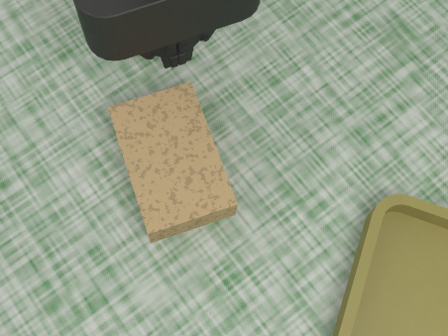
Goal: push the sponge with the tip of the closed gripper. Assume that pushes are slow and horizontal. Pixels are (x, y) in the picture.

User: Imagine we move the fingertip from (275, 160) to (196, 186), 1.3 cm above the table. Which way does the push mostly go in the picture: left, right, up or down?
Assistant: left

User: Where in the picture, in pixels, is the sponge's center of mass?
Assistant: (171, 160)

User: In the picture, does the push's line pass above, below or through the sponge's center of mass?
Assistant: Below it

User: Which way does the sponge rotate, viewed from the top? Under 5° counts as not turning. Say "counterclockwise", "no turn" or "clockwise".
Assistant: clockwise
